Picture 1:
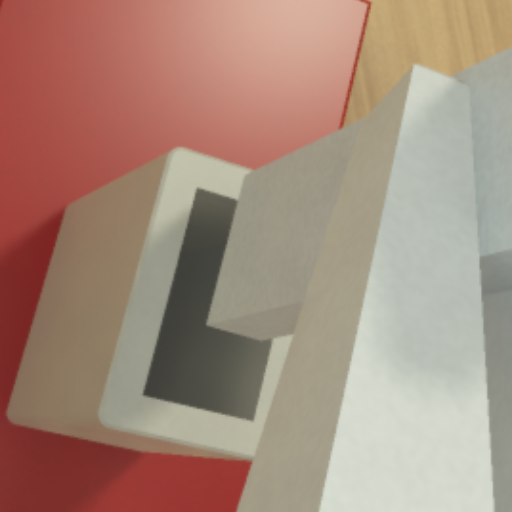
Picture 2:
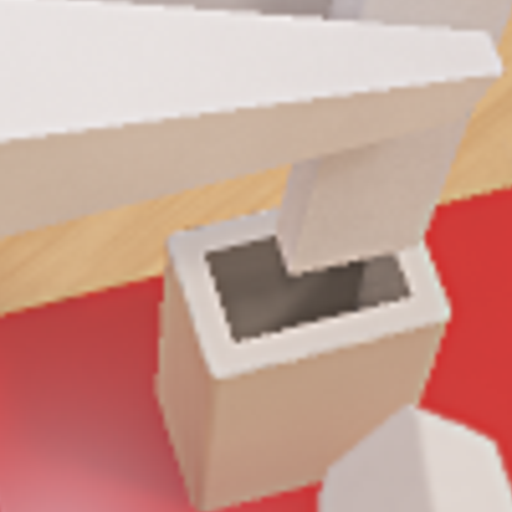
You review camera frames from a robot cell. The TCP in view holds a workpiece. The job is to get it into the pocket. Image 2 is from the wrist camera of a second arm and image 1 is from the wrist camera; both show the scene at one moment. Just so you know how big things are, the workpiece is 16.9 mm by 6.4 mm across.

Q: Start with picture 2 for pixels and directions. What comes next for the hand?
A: Tilt the workpiece's back end 2° to the left, pivoting on its tip. Move the workpiece 3.8 mm to the left and 2.7 mm toward the viewer. Then slide it straight in.
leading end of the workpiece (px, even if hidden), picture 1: (249, 258)
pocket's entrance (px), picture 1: (225, 303)
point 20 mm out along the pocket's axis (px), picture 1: (293, 290)
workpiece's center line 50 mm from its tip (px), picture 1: (488, 176)
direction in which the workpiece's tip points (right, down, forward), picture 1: [-0.51, 0.21, 0.83]
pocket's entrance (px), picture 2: (307, 275)
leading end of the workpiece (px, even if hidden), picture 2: (346, 241)
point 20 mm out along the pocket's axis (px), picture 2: (323, 199)
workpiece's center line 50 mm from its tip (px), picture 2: (417, 19)
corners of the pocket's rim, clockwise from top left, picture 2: (203, 253), (379, 209), (413, 297), (233, 343)
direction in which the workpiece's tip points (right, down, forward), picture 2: [-0.06, 0.41, 0.91]
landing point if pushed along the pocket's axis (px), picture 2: (341, 263)
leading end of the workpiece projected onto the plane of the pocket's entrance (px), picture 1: (230, 263)
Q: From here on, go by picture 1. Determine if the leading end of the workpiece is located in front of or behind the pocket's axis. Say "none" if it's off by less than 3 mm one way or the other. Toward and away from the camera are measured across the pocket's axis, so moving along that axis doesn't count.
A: none
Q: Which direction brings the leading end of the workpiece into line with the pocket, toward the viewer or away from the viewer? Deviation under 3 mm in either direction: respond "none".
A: none
